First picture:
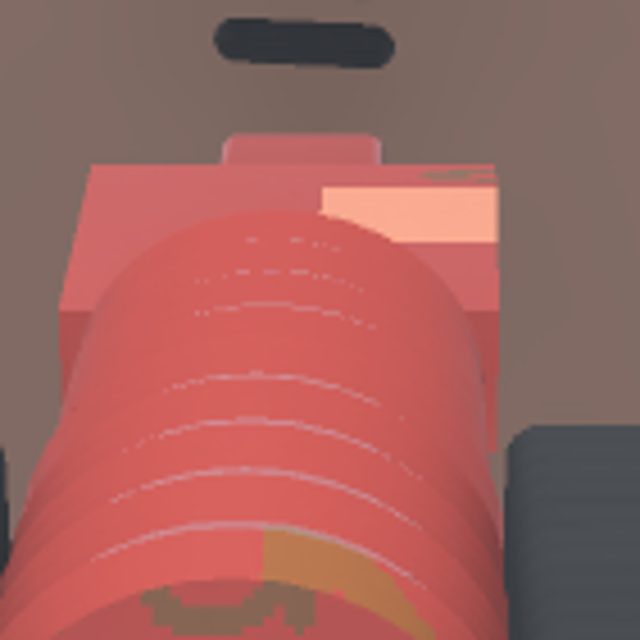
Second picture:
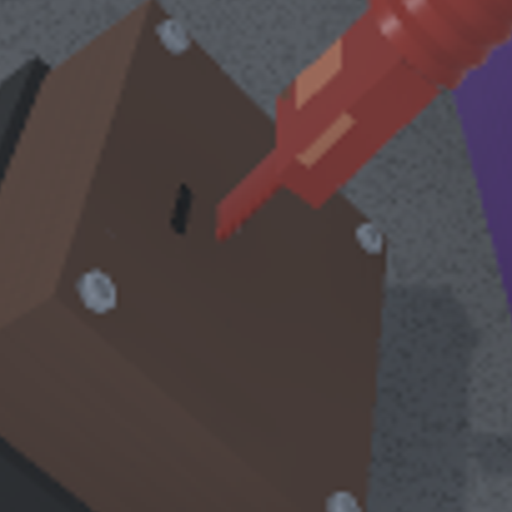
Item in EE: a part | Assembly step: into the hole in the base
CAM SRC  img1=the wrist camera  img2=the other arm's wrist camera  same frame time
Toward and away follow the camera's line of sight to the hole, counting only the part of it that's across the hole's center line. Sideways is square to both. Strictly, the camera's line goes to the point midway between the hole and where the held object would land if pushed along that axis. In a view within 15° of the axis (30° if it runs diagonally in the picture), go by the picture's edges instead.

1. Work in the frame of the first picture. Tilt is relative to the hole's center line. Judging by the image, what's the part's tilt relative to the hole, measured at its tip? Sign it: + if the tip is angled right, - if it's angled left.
-4°

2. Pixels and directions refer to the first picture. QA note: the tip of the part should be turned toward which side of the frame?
Right

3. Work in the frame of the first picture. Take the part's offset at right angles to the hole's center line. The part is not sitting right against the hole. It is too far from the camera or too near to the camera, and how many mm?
Too far from the camera, by 4.9 mm.

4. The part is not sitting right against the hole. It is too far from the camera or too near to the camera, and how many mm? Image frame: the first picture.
Too far from the camera, by 4.9 mm.

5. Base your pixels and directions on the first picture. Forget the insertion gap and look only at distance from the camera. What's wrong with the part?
Too far from the camera.

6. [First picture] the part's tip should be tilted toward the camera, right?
yes

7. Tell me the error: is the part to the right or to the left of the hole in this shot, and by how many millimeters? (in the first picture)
To the right, 1.9 millimeters

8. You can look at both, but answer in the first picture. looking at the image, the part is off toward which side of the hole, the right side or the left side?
the right side
